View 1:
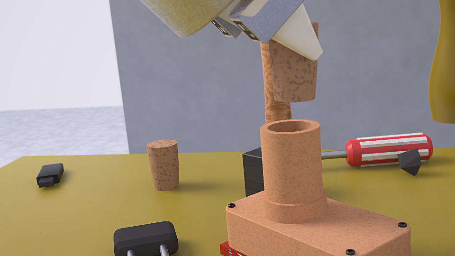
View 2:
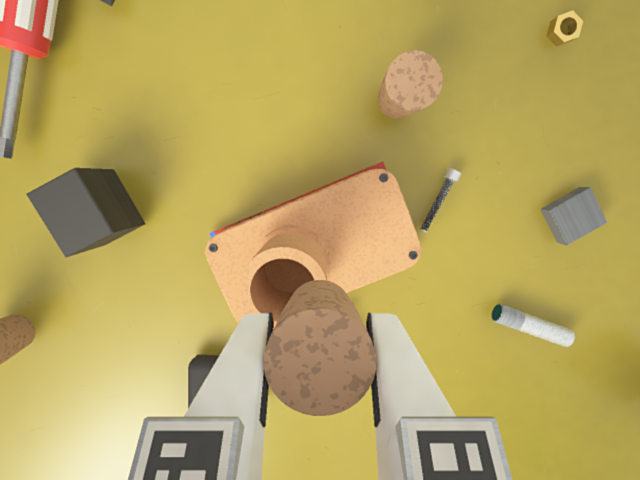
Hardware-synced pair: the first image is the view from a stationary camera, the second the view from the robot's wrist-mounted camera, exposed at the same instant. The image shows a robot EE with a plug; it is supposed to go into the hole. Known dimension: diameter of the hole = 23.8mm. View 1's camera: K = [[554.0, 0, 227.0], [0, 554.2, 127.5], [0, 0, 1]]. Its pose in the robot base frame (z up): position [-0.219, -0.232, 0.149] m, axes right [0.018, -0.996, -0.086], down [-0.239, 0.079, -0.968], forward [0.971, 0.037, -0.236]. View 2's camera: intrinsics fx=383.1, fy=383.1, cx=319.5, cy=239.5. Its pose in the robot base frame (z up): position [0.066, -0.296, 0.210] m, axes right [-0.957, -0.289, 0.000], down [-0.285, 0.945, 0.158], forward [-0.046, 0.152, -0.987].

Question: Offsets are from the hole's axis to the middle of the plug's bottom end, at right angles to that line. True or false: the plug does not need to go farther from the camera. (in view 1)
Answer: False
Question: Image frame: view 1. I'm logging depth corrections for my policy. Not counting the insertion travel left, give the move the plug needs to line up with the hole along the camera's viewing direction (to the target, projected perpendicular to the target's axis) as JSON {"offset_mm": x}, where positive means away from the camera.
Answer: {"offset_mm": 12.8}
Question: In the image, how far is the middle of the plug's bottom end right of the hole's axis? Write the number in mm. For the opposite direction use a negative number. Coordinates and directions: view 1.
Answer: 3.5
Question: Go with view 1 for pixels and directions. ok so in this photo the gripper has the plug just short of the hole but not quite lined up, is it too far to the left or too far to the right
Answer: too far to the right
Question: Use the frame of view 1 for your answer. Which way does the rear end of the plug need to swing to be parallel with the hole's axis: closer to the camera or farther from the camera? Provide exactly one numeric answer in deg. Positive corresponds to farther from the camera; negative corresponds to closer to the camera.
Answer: -1
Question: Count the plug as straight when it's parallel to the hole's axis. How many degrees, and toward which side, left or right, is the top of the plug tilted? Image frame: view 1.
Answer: 2 degrees, right
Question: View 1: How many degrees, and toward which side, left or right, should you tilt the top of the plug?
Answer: 2 degrees, left
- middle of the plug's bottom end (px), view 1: [294, 98]
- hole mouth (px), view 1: [289, 126]
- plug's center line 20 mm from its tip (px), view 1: [293, 58]
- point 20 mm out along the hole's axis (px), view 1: [287, 89]
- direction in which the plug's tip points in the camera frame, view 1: [0.05, 0.97, 0.23]
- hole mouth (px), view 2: [283, 290]
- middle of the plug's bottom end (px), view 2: [320, 311]
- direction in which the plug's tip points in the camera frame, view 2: [0.00, -0.12, 0.99]
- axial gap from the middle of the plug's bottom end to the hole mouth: 17.4 mm
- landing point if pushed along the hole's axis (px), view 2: [320, 294]
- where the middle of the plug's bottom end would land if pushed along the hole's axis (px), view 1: [296, 132]
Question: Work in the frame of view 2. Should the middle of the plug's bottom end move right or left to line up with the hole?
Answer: left
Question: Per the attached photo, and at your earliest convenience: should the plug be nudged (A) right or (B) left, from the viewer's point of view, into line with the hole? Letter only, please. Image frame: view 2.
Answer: B
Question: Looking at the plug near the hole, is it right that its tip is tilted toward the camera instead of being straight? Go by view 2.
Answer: No
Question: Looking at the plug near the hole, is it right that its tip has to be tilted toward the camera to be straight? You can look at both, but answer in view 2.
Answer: Yes
